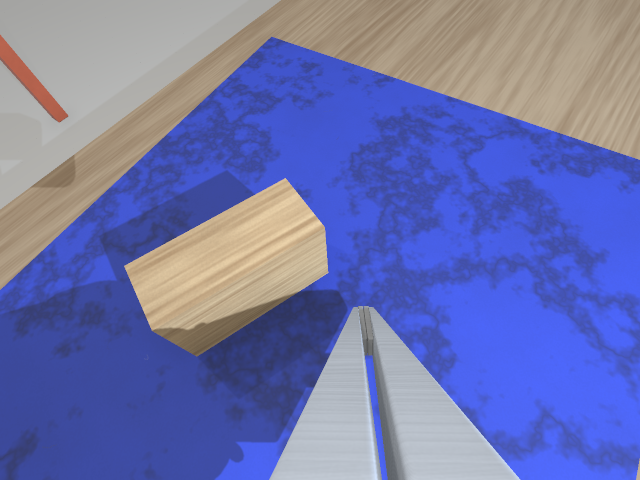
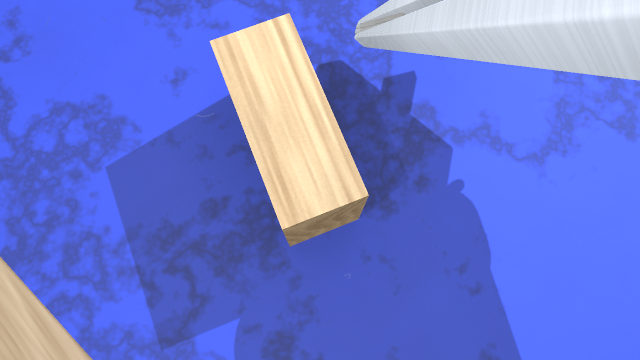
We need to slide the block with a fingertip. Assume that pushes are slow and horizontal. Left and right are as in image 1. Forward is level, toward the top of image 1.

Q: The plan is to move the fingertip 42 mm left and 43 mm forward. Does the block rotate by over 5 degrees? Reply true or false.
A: true

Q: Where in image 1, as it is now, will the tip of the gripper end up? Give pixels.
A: (268, 226)
